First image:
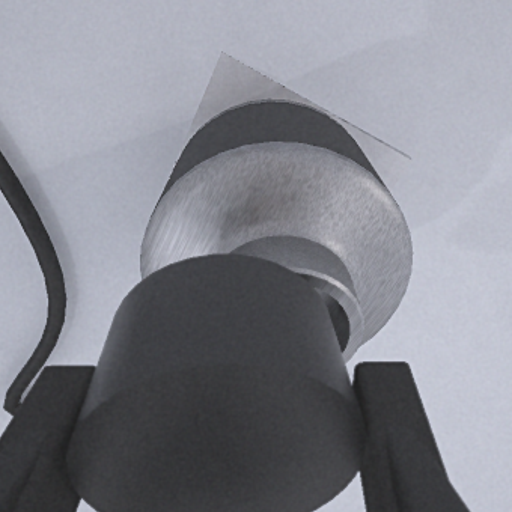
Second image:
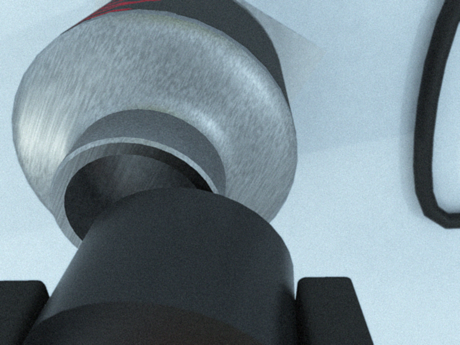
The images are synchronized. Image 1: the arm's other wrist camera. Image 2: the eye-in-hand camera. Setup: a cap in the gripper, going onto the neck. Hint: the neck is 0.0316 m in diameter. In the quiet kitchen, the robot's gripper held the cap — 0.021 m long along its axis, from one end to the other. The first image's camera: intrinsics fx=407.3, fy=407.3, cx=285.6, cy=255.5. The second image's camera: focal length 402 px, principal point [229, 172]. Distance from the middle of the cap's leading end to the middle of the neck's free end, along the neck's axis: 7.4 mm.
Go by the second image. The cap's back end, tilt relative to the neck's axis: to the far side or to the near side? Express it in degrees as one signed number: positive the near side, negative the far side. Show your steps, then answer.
Leading end at [188, 271]
10 mm back along its center line: [176, 320]
If it were straight, that would be at [180, 320]
The difference has a component of 0.8 px to the far side
At about 4.2 px/mm, that's 0.8 / 4.2 = 0.2 mm
Its back end leans asin(0.2 / 10) = 1° that way, so its leading end points to the near side
Answer: -1
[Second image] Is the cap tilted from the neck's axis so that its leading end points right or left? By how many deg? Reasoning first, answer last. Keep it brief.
Leading end at [188, 271]
10 mm back along its center line: [176, 320]
If it were straight, that would be at [180, 320]
The difference has a component of 3.9 px left
At about 6.54 px/mm, that's 3.9 / 6.54 = 0.6 mm
Its back end leans asin(0.6 / 10) = 3° that way, so its leading end points right
Answer: 3° right
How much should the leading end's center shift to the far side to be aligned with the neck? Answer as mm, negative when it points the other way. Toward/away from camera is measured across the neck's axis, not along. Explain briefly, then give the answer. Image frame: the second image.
The second image: leading end at [188, 271], neck at [136, 215]
The first image: leading end at [225, 344], neck at [283, 336]
Let g be the gap along the axis, d the offset away from the second image's camera, and s the offset to the right in the second image
s ≈ 11.3 mm
In the second image it looks 6.3 mm out along the axis: 0.66 g + 0.74 d - 0.08 s = 6.3
In the first image it looks 0.5 mm out along the axis: 0.69 g - 0.68 d - 0.23 s = 0.5
Solving: g = 7.5 mm, d = 3.0 mm
Answer: -3.0
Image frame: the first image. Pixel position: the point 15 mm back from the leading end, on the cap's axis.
[225, 423]
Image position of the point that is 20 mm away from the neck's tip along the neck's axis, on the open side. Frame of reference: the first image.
[290, 430]
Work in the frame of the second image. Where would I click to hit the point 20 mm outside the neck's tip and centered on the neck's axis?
[103, 306]
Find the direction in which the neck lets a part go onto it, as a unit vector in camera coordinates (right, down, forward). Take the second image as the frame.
[0.03, -0.54, 0.84]
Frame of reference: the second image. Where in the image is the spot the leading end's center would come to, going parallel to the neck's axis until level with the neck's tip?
[193, 242]
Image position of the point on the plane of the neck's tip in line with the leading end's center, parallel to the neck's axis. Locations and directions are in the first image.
[228, 315]
